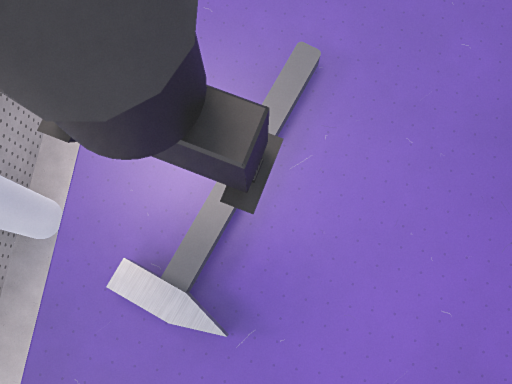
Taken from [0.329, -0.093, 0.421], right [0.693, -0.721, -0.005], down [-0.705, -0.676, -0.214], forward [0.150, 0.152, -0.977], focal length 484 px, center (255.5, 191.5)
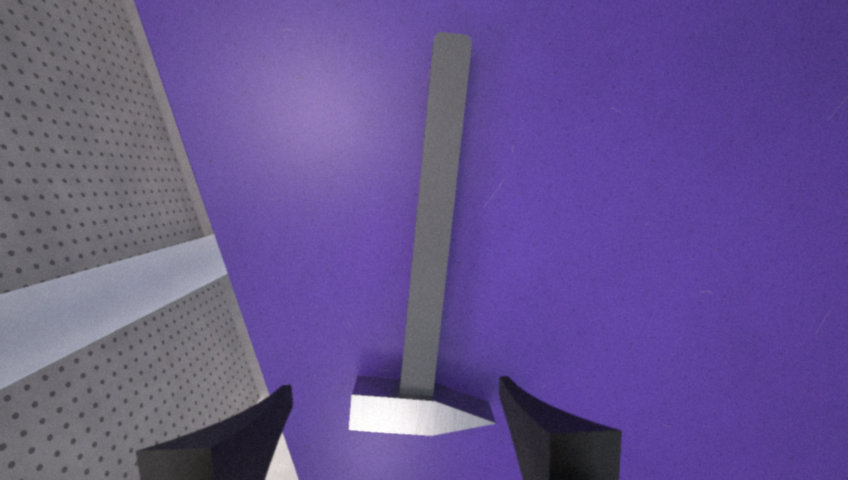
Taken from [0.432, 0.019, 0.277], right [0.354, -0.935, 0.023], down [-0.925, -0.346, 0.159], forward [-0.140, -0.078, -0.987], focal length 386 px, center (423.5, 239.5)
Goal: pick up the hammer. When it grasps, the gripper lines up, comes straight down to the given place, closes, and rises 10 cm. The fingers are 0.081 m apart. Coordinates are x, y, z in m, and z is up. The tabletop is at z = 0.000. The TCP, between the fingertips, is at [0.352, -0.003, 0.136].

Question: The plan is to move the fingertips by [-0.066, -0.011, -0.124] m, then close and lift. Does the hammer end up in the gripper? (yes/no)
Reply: yes

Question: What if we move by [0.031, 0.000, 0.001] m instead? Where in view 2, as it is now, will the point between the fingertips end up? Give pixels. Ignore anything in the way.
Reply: [424, 321]

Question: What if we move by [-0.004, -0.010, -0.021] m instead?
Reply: [417, 379]
